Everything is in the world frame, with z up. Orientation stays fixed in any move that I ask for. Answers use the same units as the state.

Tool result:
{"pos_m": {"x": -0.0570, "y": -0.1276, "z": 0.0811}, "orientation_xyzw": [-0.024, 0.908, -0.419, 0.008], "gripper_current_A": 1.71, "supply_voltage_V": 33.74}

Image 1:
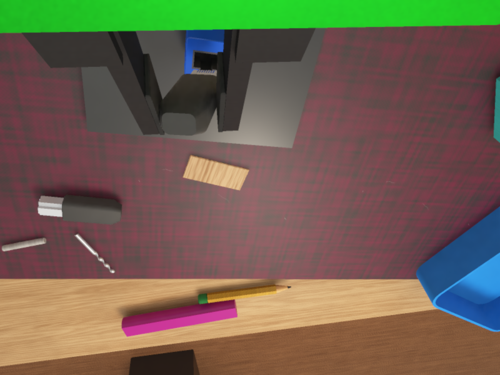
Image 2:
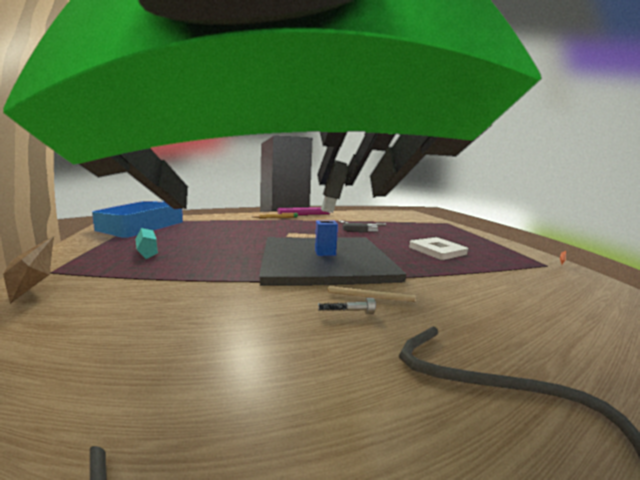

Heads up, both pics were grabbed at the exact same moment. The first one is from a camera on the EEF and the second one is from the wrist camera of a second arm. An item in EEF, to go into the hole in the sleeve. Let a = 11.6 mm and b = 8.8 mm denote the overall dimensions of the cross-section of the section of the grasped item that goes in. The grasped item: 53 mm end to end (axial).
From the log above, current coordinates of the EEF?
{"x": -0.0570, "y": -0.1276, "z": 0.0811}
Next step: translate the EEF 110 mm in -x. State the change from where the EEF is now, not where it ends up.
{"x": -0.1100, "y": 0.0000, "z": 0.0000}
